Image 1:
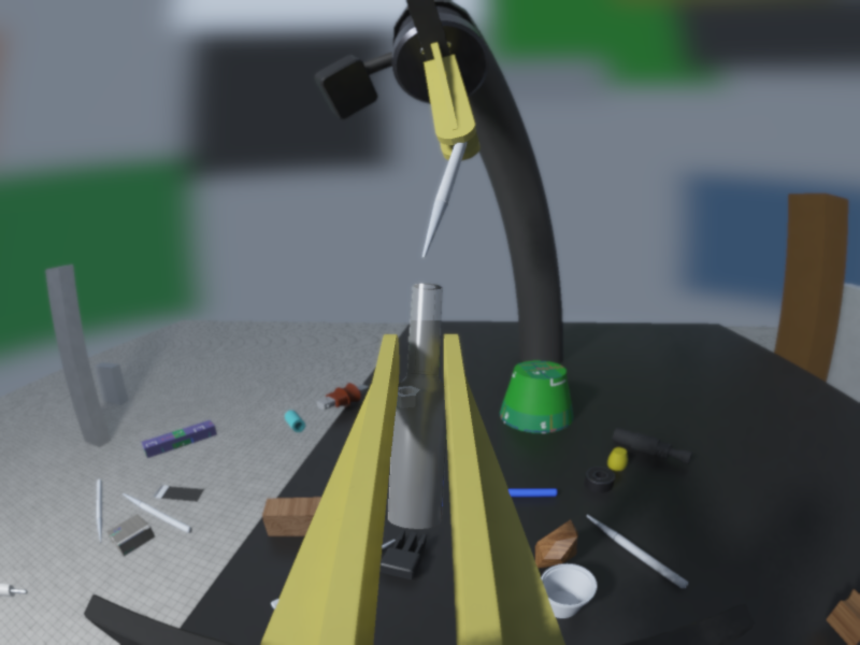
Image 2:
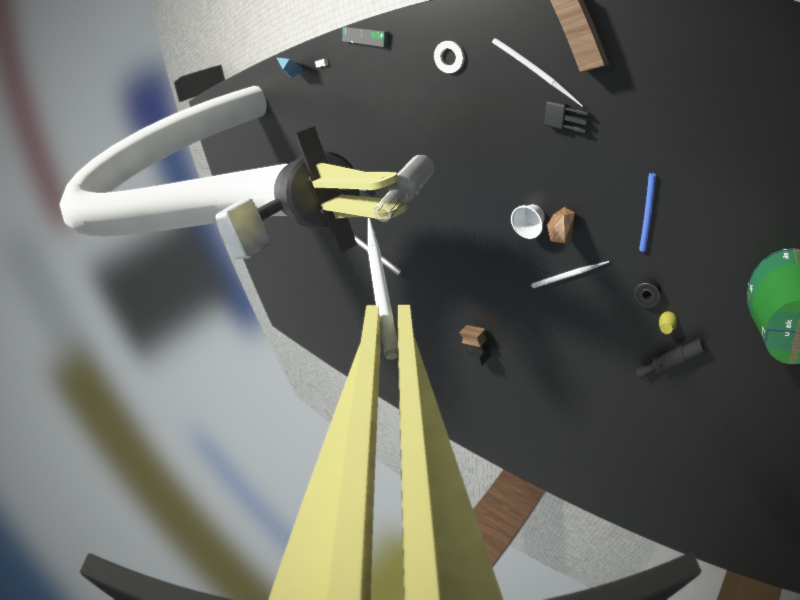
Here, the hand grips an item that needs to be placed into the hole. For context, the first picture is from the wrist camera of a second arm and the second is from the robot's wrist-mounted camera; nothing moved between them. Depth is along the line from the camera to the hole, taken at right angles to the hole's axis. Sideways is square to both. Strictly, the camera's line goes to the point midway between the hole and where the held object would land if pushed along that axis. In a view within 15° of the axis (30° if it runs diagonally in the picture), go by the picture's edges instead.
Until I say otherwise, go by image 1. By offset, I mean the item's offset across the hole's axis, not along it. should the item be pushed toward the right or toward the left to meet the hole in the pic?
toward the right
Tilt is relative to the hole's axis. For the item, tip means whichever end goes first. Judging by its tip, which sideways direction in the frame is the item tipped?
Left
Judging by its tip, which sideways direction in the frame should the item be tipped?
Right
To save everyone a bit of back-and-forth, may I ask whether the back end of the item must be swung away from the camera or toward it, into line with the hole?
Toward
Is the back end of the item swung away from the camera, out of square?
Yes
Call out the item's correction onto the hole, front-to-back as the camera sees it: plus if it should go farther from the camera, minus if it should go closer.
+4.3 mm
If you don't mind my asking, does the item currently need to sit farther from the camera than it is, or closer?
farther
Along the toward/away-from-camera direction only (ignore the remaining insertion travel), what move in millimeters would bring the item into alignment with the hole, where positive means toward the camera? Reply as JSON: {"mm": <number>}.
{"mm": -4.3}
